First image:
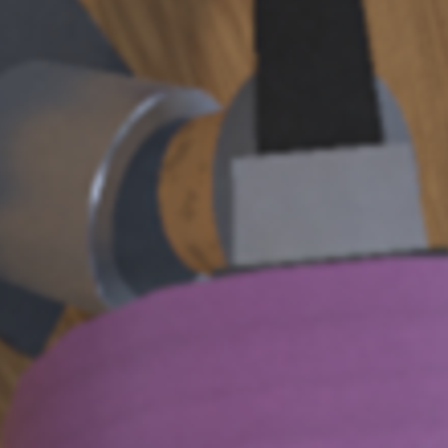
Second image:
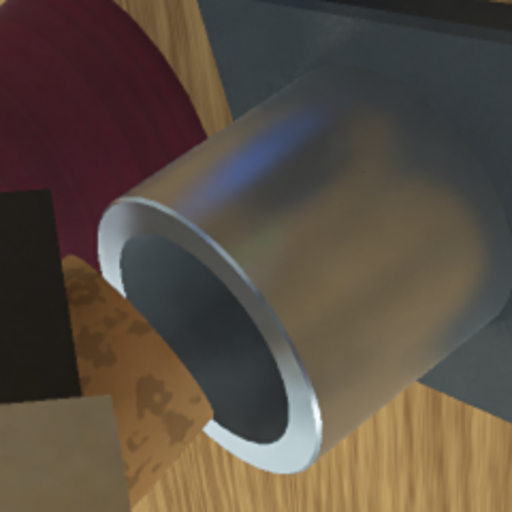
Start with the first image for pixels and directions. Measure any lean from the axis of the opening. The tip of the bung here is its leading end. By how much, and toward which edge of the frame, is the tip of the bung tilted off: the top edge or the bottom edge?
11.6° toward the bottom edge
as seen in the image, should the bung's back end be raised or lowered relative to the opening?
it should be lowered.
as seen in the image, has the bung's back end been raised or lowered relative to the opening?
it's been raised.
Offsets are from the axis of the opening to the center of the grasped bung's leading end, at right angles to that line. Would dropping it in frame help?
Yes
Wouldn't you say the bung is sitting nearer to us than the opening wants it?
No
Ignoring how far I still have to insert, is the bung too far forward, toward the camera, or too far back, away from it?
It's too far back.
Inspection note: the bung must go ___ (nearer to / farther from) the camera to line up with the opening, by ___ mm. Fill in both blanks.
Nearer to, 4 mm
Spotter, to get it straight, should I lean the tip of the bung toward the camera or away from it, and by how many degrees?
Toward the camera, 8.9°
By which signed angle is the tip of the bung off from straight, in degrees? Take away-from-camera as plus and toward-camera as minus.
+8.9°
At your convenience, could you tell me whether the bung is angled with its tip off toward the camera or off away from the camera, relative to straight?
Away
